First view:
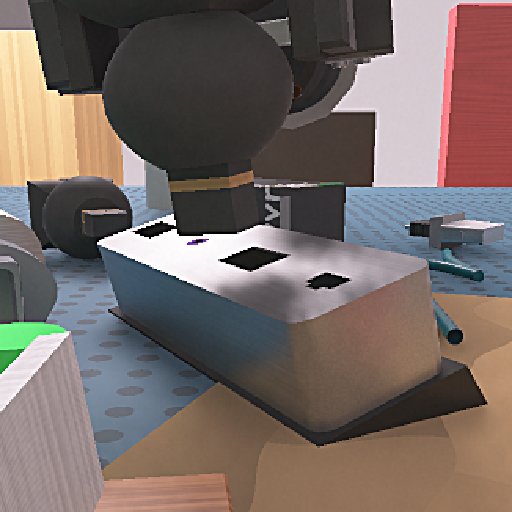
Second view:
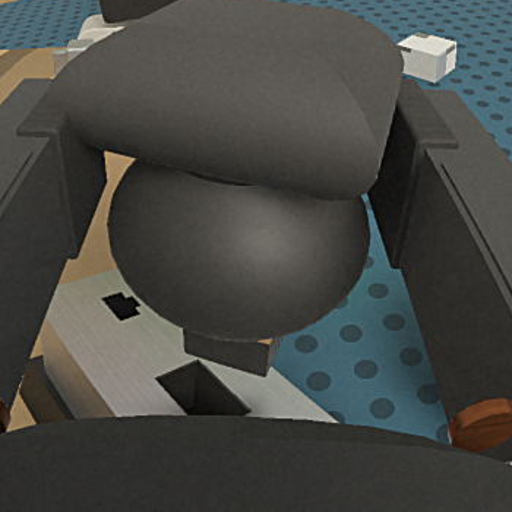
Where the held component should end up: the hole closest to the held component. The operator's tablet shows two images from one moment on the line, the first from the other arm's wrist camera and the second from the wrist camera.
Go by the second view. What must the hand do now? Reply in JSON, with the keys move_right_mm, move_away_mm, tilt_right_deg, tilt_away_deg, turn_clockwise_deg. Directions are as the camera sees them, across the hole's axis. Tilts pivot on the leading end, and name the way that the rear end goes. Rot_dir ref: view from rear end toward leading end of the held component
{"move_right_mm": -6.3, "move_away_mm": -6.6, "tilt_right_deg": 5, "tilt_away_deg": 6, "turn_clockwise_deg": 30}
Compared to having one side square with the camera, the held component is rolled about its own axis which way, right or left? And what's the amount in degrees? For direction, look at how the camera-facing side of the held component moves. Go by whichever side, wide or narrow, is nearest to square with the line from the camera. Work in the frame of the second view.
Left, 19°
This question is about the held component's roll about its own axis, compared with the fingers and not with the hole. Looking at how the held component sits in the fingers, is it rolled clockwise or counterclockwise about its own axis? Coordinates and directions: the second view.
Clockwise
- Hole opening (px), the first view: (252, 258)
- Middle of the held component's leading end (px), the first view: (218, 230)
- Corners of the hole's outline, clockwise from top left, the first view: (218, 260), (253, 246), (288, 255), (251, 271)
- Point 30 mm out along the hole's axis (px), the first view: (229, 163)
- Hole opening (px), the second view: (202, 395)
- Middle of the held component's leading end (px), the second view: (233, 348)
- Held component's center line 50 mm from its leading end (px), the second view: (239, 184)
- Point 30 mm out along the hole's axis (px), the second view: (212, 309)
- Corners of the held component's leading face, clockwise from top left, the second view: (206, 321), (279, 342), (264, 377), (186, 353)
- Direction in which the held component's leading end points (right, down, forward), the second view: [-0.02, 0.90, 0.44]
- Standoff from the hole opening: 12 mm
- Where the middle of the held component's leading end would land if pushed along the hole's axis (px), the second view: (228, 380)
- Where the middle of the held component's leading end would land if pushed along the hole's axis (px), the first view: (228, 268)
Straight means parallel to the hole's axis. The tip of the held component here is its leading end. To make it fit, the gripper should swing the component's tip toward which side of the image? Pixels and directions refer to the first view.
Right
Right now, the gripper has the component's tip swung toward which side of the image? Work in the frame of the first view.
Left
